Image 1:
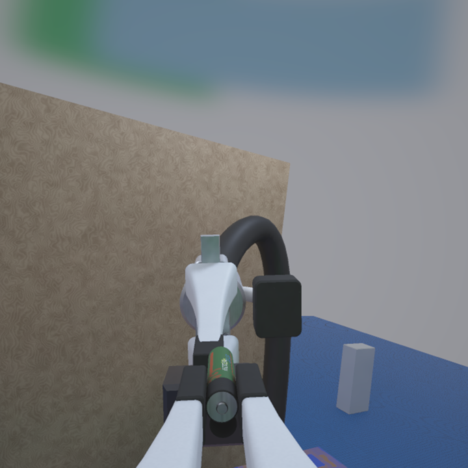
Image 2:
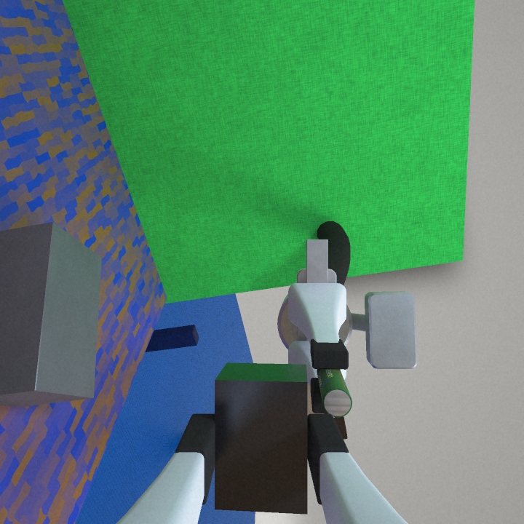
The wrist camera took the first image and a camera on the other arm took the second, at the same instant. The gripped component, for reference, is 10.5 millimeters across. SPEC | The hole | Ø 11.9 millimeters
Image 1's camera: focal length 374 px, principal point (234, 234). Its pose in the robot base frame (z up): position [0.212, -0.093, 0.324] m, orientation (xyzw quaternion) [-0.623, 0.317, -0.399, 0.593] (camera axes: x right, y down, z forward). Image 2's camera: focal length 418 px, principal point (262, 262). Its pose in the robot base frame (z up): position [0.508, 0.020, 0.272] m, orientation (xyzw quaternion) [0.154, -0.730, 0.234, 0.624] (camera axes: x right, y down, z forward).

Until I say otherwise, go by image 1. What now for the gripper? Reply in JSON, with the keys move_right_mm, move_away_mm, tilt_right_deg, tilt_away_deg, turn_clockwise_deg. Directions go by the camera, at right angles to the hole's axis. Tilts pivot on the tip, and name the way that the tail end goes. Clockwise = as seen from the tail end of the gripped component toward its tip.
{"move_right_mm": 0.2, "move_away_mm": 28.7, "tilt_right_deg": 0, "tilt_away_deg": 0, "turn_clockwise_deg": 0}
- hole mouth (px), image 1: (223, 424)
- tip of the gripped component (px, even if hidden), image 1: (220, 358)
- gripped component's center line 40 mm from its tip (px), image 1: (221, 401)
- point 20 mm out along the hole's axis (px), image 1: (224, 451)
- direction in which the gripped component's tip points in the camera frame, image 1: [-0.05, -0.01, 1.00]
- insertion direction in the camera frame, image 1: [-0.05, -0.01, 1.00]
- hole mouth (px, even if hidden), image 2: (256, 400)
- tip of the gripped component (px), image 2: (337, 403)
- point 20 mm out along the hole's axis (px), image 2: (261, 384)
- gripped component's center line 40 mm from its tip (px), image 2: (329, 373)
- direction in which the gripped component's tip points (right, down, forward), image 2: [-0.09, 0.00, -1.00]
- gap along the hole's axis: 0 mm
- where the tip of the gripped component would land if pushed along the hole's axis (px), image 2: (337, 403)
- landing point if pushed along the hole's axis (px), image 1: (220, 358)
